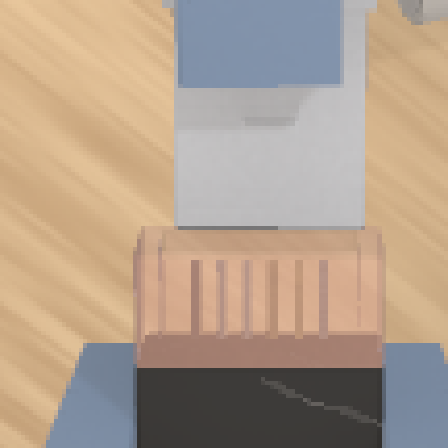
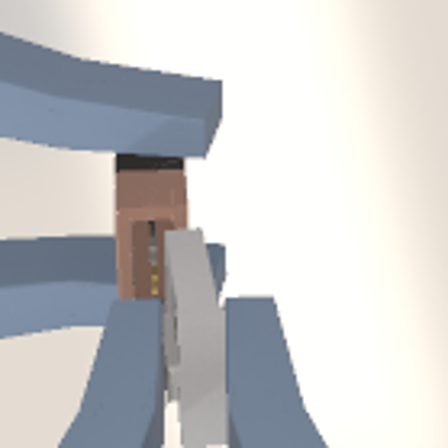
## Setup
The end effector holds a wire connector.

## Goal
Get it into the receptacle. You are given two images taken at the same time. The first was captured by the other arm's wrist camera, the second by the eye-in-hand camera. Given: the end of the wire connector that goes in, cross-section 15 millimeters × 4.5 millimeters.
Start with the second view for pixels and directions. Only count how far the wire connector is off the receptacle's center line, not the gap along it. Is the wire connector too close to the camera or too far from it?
Too far
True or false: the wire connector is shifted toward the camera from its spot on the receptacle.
False
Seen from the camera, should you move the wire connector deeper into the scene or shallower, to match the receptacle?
Shallower
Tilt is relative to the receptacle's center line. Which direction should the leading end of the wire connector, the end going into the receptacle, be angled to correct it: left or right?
right
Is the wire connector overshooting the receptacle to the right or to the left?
right
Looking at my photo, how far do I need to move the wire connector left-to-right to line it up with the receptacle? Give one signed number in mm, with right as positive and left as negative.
-3.5 mm
